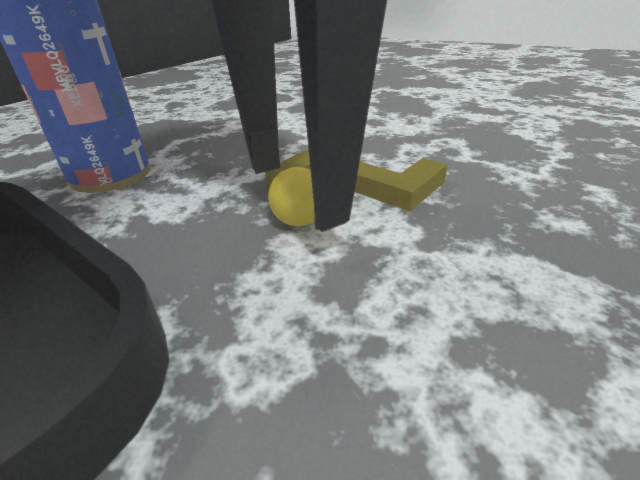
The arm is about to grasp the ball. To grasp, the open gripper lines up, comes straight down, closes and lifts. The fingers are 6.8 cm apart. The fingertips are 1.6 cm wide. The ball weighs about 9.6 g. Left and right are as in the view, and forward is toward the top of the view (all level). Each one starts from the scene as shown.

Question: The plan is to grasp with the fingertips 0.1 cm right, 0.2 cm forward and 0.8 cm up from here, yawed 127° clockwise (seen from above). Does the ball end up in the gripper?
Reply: No

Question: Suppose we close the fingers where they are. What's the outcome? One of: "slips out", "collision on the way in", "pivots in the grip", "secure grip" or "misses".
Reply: secure grip

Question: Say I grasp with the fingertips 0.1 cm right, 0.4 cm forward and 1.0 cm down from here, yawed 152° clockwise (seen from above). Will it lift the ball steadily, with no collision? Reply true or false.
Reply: true
